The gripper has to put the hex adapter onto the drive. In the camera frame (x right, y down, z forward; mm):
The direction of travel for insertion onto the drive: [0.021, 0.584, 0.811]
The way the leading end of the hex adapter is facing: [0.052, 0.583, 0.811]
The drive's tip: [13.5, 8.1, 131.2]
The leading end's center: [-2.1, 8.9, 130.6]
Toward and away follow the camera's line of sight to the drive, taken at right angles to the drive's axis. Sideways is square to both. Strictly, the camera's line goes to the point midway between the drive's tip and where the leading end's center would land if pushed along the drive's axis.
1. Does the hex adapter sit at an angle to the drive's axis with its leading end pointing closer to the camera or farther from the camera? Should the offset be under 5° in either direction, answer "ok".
ok
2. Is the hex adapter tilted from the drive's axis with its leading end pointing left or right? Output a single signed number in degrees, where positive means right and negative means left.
1.8
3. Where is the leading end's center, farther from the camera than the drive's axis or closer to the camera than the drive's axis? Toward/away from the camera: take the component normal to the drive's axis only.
closer
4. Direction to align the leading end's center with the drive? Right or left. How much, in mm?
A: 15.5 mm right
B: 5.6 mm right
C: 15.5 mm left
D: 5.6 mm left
A
